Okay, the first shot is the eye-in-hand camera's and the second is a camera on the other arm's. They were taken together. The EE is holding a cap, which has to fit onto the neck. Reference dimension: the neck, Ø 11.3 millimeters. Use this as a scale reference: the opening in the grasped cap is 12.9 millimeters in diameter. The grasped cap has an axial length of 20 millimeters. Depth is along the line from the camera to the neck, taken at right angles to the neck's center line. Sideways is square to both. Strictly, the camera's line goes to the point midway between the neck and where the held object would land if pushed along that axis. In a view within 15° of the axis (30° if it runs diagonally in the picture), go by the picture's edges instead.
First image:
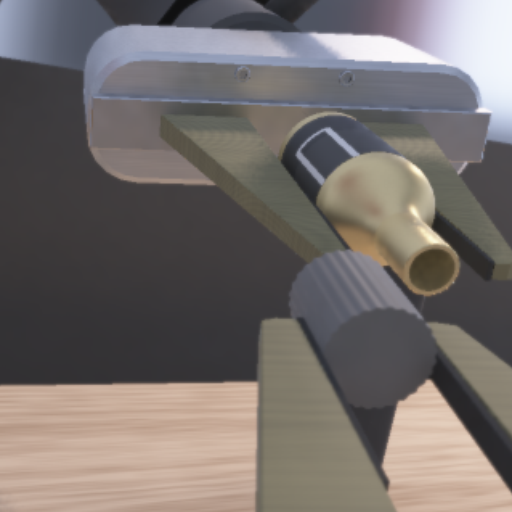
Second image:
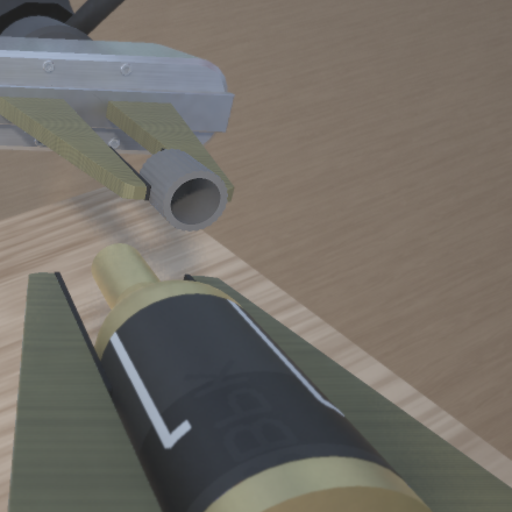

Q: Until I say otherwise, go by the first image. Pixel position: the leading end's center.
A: (339,296)

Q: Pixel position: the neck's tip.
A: (431,270)

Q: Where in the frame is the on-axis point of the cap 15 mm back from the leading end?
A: (367,341)

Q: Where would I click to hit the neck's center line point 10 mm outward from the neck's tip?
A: (453,291)

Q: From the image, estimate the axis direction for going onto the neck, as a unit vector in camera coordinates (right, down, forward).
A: [-0.05, -0.38, 0.92]

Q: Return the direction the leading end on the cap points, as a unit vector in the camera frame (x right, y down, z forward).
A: [-0.04, -0.38, 0.92]

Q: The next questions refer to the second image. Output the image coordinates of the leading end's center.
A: (195,201)

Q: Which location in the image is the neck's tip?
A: (116,266)

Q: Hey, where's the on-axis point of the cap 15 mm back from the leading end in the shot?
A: (173,182)

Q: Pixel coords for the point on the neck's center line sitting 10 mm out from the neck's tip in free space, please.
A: (103,246)

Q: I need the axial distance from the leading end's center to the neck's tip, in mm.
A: 26.0

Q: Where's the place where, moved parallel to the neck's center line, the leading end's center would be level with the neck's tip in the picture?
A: (244,244)

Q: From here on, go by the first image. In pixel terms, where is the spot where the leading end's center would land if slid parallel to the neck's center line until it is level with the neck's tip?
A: (299,237)

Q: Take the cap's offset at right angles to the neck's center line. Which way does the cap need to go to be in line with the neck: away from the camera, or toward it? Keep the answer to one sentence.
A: It needs to go away from the camera.

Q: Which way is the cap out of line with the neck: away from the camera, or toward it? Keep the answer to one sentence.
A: It is out of line toward the camera.

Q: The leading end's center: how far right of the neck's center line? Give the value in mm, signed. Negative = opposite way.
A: -15.6

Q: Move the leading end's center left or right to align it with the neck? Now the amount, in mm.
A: 15.6 mm right
